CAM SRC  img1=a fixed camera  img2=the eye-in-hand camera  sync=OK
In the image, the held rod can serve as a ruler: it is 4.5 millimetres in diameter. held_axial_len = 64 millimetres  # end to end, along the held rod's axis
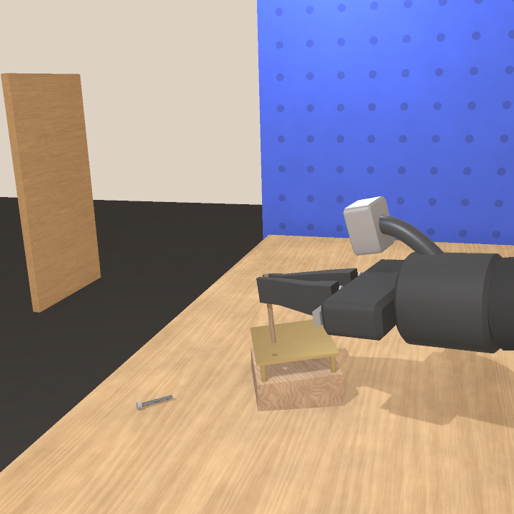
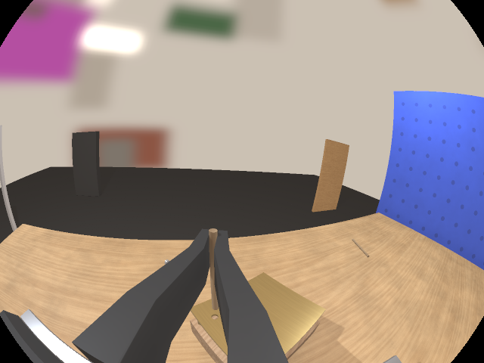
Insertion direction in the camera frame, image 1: [0.11, 0.95, 0.28]
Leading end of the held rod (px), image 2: (215, 307)
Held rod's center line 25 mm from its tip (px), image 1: (270, 316)
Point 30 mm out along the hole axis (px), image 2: (213, 291)
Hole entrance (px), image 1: (274, 354)
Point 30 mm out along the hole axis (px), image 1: (271, 323)
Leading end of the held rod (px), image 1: (273, 342)
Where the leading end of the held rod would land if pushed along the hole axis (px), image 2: (215, 316)
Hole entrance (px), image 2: (214, 316)
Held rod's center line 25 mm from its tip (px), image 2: (214, 284)
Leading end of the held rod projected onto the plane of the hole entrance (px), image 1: (274, 354)
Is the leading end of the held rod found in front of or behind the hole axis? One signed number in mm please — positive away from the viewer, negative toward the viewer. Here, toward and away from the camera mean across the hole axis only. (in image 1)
+1
